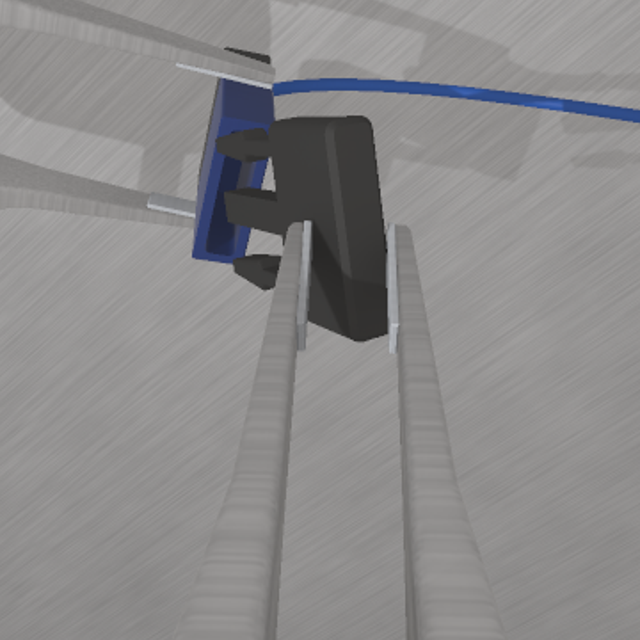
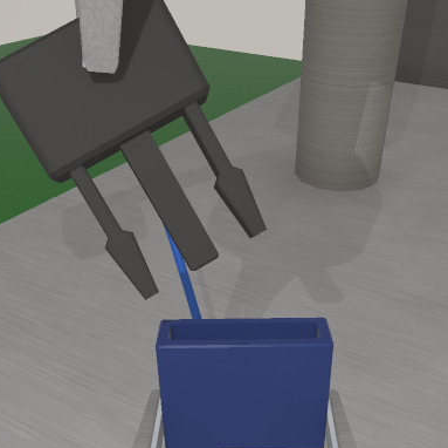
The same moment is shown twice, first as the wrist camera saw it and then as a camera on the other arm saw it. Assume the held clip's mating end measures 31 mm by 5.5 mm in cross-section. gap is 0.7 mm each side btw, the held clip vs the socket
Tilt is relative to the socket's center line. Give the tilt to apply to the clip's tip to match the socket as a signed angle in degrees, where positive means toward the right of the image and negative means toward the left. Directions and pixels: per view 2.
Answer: -29°
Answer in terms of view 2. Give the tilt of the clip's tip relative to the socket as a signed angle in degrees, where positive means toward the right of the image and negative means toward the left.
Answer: +29°
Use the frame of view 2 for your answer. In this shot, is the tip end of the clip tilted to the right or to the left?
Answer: It's tilted to the right.
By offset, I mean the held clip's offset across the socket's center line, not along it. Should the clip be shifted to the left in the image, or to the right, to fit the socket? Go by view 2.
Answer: It should be shifted to the right.
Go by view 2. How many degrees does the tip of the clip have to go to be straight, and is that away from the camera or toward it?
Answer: 21°, away from the camera
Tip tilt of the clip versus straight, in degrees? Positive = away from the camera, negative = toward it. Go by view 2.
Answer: -21°
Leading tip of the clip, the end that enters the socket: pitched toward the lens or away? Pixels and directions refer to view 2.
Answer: Toward the lens
